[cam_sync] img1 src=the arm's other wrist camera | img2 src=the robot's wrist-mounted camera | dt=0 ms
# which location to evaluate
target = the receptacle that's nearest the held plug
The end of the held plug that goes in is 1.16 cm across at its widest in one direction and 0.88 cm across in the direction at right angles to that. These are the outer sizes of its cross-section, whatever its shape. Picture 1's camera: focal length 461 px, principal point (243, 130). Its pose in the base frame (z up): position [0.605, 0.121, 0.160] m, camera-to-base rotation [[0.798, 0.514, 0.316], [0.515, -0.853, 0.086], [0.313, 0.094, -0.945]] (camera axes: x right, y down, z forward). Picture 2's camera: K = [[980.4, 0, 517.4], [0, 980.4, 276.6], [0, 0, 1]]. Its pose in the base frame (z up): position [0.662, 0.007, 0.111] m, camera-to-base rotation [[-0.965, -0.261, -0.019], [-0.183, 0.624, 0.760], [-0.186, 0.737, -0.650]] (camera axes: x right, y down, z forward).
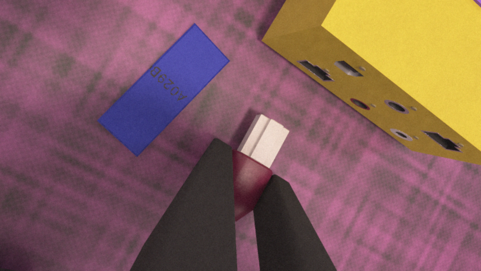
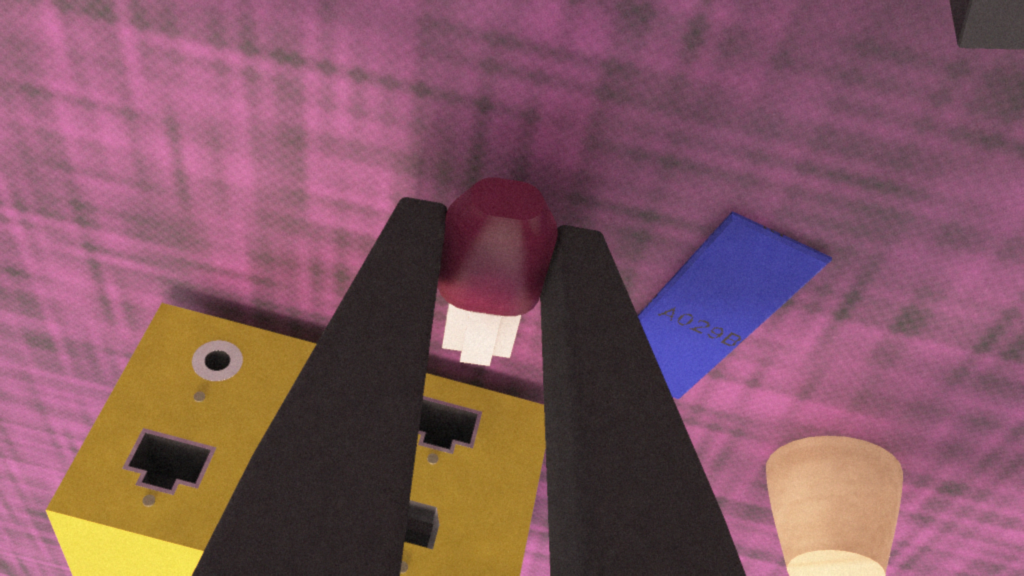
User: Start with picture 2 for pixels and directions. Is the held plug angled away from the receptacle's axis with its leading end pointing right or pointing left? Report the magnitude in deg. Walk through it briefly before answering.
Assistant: Leading end at (477, 337)
30 mm back along its center line: (501, 225)
If it were straight, that would be at (508, 221)
The difference has a component of 5.2 px left
At about 6.74 px/mm, that's 5.2 / 6.74 = 0.8 mm
Its rear end leans asin(0.8 / 30) = 2° that way, so its leading end points right
Answer: 2° right

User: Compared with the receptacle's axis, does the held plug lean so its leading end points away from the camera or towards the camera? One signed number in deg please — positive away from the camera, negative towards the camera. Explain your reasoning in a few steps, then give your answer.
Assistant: Leading end at (477, 337)
30 mm back along its center line: (501, 225)
If it were straight, that would be at (508, 221)
The difference has a component of 5.6 px towards the camera
At about 4.91 px/mm, that's 5.6 / 4.91 = 1.1 mm
Its rear end leans asin(1.1 / 30) = 2° that way, so its leading end points away from the camera
Answer: 2

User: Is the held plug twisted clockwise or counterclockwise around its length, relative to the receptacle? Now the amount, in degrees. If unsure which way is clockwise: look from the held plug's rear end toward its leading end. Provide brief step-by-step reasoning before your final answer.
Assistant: Across its leading end, its midline runs from (444, 332) to (510, 342)
Matched to the receptacle, that would run from (444, 329) to (510, 345)
So it's rolled about 7° counterclockwise
Answer: 7° counterclockwise

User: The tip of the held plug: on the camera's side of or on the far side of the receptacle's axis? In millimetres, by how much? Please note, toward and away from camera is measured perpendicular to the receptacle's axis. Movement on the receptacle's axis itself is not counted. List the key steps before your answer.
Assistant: Picture 2: leading end at (477, 337), receptacle at (443, 420)
Picture 1: leading end at (272, 122), receptacle at (315, 70)
Let g be the gap along the axis, d the offset away from picture 2's camera, and s the offset to the right in picture 2
s ≈ 2.2 mm
In picture 2 it looks 15.1 mm out along the axis: 0.52 g + 0.85 d - 0.01 s = 15.1
In picture 1 it looks 22.7 mm out along the axis: 0.96 g + 0.25 d - 0.1 s = 22.7
Solving: g = 22.9 mm, d = 3.8 mm
Answer: 3.8 mm to the far side

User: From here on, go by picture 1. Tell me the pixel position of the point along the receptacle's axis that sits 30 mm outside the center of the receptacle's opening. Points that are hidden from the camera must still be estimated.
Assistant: (271, 144)

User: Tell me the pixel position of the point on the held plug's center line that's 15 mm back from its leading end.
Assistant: (252, 160)

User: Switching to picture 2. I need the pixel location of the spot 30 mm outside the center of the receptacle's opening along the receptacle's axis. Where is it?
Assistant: (466, 327)

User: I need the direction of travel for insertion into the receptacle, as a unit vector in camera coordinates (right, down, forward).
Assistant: [-0.18, 0.62, 0.76]

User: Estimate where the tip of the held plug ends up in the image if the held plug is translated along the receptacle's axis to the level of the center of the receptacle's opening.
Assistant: (459, 407)

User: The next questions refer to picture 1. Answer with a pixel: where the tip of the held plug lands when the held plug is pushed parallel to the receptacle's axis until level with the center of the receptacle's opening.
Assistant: (305, 67)

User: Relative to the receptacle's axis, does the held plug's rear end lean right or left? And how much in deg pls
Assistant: 2° right
